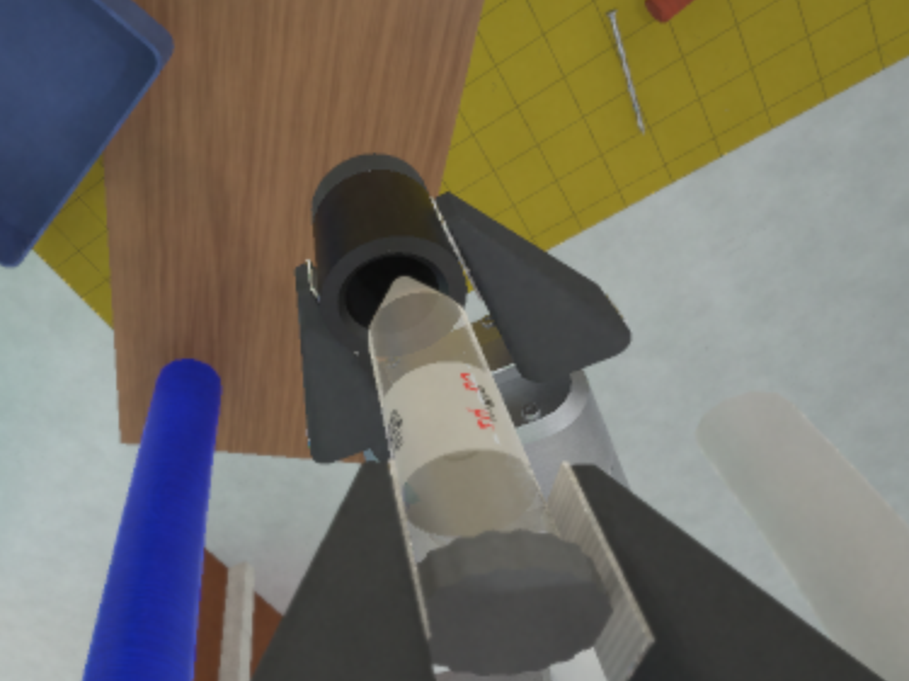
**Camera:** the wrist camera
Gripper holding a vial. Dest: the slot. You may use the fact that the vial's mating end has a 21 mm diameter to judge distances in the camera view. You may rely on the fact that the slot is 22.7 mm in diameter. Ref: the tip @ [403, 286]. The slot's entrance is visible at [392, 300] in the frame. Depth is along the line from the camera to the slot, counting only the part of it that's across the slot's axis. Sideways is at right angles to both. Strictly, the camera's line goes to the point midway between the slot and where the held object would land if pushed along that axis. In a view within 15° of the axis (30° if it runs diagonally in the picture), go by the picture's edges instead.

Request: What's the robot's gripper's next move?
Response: Shift the vial 3.3 mm to the left and 4.9 mm away from the viewer. Then guide it straight in.

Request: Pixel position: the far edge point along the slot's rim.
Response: [402, 335]

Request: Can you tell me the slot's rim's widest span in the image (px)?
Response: 96

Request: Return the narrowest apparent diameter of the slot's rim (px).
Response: 76

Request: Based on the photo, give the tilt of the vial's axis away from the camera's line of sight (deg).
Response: 34

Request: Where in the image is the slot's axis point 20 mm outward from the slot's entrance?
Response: [406, 351]

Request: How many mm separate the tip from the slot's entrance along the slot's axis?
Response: 2.4 mm

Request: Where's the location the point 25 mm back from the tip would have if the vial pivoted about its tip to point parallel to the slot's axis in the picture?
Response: [422, 351]

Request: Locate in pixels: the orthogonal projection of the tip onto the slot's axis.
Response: [394, 305]

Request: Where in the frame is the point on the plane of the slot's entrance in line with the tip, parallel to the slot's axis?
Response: [401, 280]
